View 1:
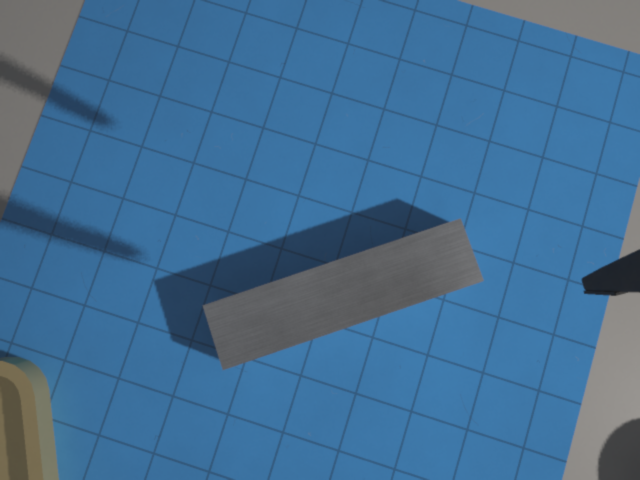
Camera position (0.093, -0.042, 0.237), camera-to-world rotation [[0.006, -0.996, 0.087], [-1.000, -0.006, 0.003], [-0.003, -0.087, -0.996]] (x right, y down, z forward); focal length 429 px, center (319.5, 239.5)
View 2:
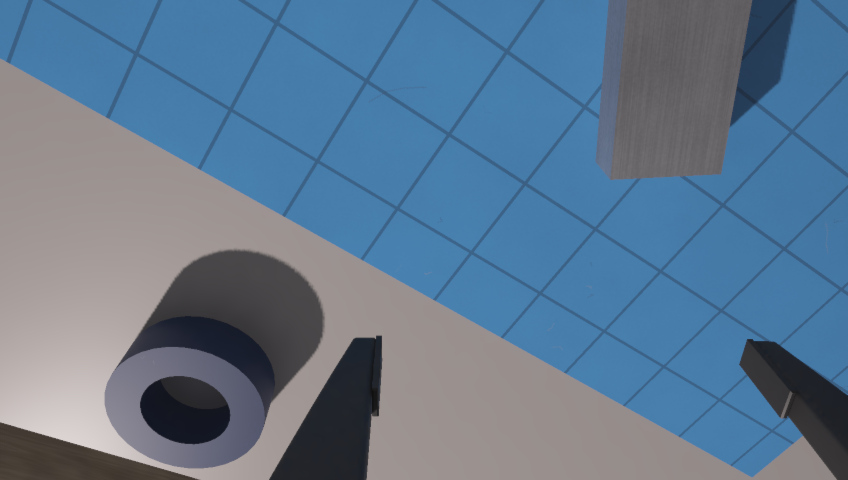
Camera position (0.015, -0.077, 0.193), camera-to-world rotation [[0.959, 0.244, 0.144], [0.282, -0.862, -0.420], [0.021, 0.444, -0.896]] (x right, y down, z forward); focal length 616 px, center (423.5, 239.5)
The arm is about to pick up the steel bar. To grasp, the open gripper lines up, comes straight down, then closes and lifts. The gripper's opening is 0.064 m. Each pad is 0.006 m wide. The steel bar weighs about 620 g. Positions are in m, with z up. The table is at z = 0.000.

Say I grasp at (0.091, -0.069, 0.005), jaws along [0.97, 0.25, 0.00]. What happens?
It's held firmly, and lifts cleanly.
